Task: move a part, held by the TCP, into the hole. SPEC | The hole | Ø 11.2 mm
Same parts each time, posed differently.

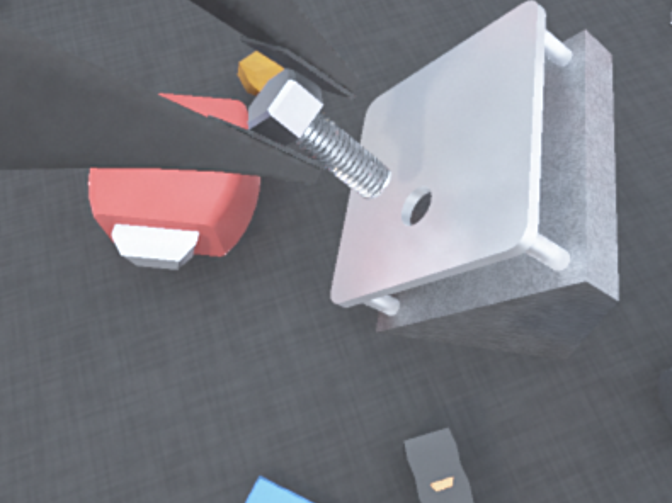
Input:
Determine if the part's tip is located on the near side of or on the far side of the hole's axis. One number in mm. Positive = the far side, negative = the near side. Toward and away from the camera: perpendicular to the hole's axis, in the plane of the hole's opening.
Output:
2.5
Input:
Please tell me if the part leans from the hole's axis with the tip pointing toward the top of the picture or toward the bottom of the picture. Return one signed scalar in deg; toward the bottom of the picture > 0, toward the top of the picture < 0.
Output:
8

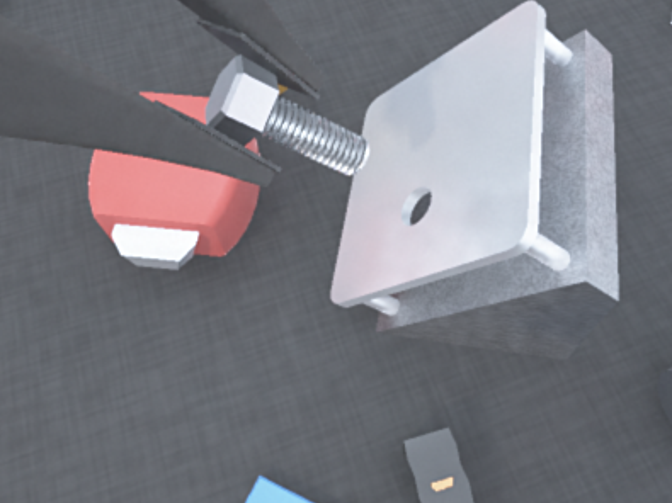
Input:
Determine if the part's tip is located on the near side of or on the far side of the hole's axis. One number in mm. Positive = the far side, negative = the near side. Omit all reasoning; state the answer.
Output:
-1.6
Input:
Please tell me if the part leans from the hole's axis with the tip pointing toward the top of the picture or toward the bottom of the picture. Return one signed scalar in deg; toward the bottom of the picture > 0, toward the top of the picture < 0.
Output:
-5
